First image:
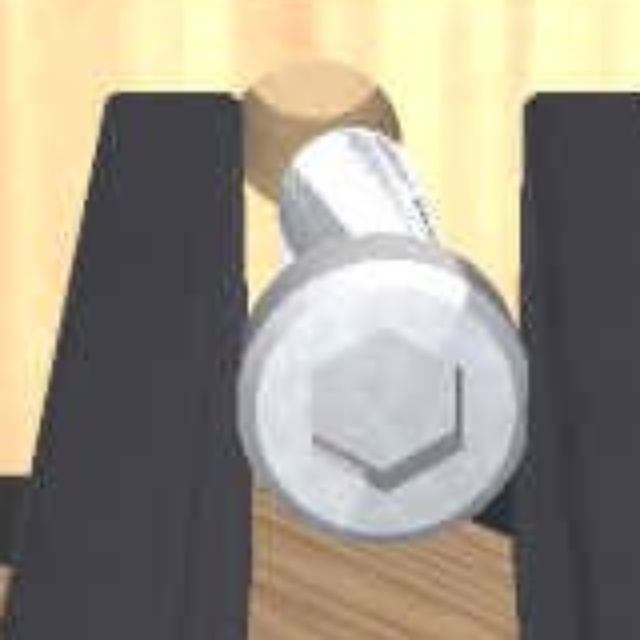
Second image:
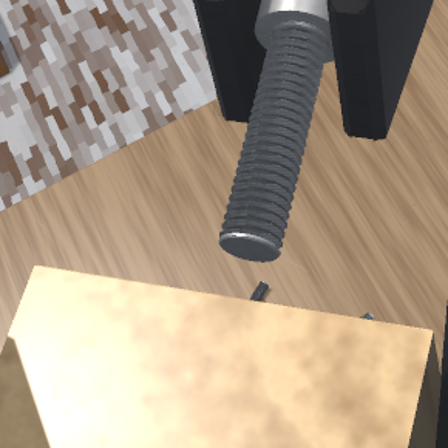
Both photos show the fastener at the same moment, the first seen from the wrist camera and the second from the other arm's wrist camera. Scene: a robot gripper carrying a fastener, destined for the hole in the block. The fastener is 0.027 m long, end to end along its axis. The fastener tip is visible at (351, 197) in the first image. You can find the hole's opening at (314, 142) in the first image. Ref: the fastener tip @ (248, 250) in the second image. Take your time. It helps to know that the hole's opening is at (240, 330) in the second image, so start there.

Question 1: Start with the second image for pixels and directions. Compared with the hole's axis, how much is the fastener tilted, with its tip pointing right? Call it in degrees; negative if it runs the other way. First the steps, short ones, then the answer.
Tip at (248, 250)
20 mm back along its center line: (293, 64)
If it were straight, that would be at (301, 73)
The difference has a component of 9.8 px left
At about 10.17 px/mm, that's 9.8 / 10.17 = 1.0 mm
Its rear end leans asin(1.0 / 20) = 3° that way, so its tip points right
=> 3
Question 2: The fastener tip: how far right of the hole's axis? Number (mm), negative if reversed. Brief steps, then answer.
Tip at (248, 250), hole at (240, 330)
Gap along the axis ≈ 7.8 mm
Pushed straight in, it lands at (225, 327)
Its miss has a component of 15.8 px left
Scale that way ≈ 11.27 px/mm
Offset = 15.8 / 11.27 = 1.4 mm
=> -1.4
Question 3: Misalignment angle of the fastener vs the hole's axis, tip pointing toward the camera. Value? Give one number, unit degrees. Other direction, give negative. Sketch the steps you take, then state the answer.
Tip at (248, 250)
20 mm back along its center line: (293, 64)
If it were straight, that would be at (301, 73)
The difference has a component of 6.6 px toward the camera
At about 5.75 px/mm, that's 6.6 / 5.75 = 1.1 mm
Its rear end leans asin(1.1 / 20) = 3° that way, so its tip points away from the camera
=> -3
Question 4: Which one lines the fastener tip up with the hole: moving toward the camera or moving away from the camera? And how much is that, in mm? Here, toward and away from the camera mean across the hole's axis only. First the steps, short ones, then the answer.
The second image: tip at (248, 250), hole at (240, 330)
The first image: tip at (351, 197), hole at (314, 142)
Let g be the gap along the axis, d the offset away from the second image's camera, and s the offset to the right in the second image
s ≈ -1.4 mm
In the second image it looks 7.2 mm out along the axis: 0.94 g - 0.34 d = 7.2
In the first image it looks 2.2 mm out along the axis: 0.29 g + 0.9 d + 0.31 s = 2.2
Solving: g = 7.8 mm, d = 0.4 mm
=> Toward, 0.4 mm
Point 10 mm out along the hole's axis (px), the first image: (315, 216)
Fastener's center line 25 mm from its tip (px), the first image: (382, 389)
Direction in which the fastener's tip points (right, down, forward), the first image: [-0.05, -0.19, 0.98]
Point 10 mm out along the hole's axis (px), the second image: (269, 232)
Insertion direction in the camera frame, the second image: [-0.28, 0.88, -0.39]
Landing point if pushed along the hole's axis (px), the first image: (348, 140)
